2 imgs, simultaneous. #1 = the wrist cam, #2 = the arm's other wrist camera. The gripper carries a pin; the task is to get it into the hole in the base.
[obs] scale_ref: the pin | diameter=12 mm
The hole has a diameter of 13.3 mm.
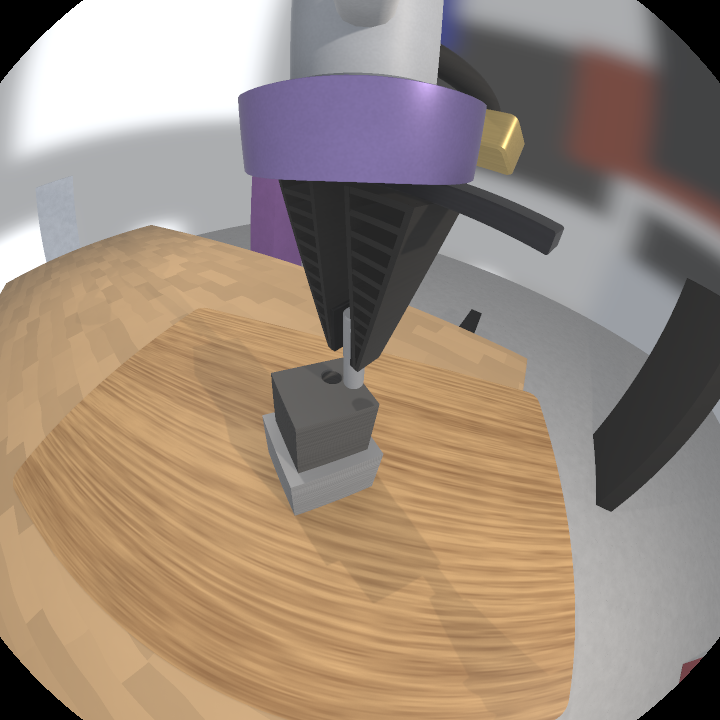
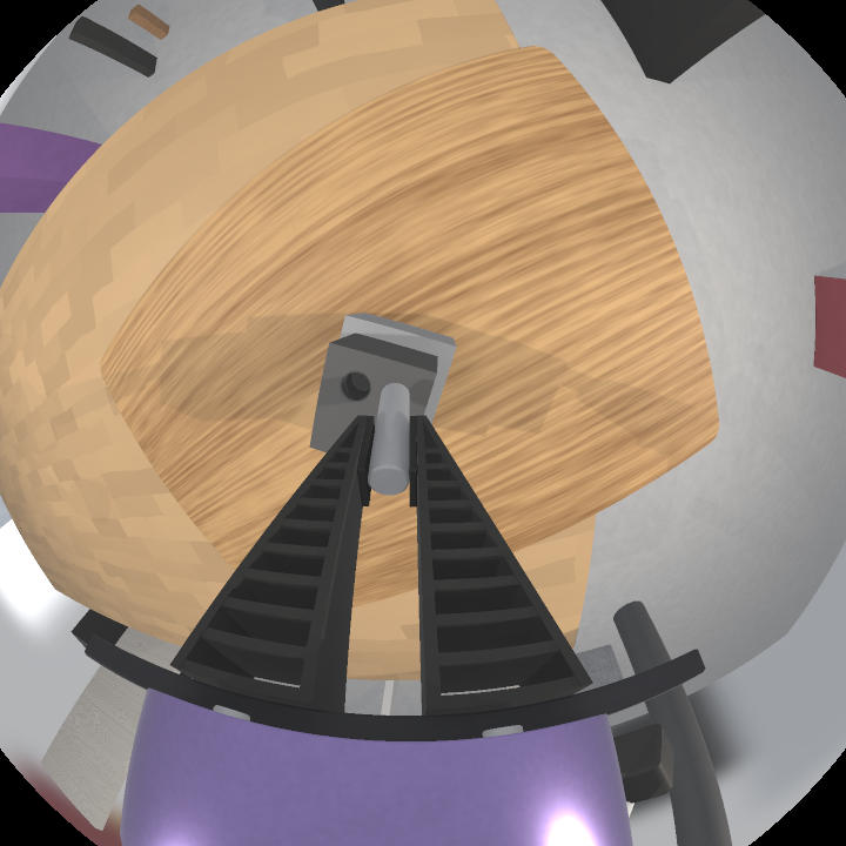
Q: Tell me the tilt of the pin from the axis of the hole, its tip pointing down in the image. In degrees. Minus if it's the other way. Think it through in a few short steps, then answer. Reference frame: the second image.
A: Tip at (395, 394)
50 mm back along its center line: (388, 476)
If it were straight, that would be at (371, 444)
The difference has a component of 34.2 px down in the image
At about 3.16 px/mm, that's 34.2 / 3.16 = 10.8 mm
Its tail end leans asin(10.8 / 50) = 12° that way, so its tip points up in the image
Final answer: -12
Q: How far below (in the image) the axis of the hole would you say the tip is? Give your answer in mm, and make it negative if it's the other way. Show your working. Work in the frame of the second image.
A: Tip at (395, 394), hole at (355, 387)
Gap along the axis ≈ 9.8 mm
Pushed straight in, it lands at (398, 389)
Its miss has a component of 1.8 px down in the image
Scale that way ≈ 2.17 px/mm
Offset = 1.8 / 2.17 = 0.8 mm
Final answer: 0.8
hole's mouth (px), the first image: (332, 376)
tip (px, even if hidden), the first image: (353, 381)
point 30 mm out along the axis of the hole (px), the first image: (335, 337)
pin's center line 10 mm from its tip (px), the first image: (353, 371)
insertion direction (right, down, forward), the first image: [-0.13, 0.79, 0.59]
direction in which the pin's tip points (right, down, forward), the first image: [-0.04, 0.66, 0.75]
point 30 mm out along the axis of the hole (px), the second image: (335, 407)
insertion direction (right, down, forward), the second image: [0.05, -0.35, 0.94]
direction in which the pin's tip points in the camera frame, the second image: [-0.03, -0.54, 0.84]
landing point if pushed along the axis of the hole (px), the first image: (351, 393)
